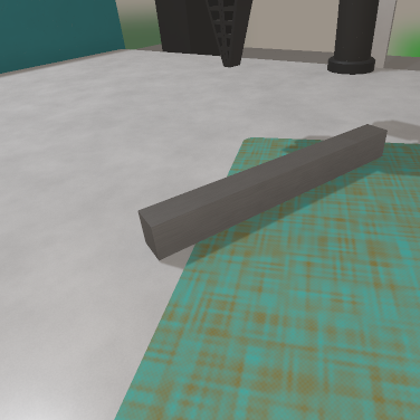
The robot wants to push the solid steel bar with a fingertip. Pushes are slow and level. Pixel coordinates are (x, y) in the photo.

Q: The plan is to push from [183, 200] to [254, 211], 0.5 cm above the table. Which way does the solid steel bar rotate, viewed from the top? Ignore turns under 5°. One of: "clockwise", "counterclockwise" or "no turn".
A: counterclockwise
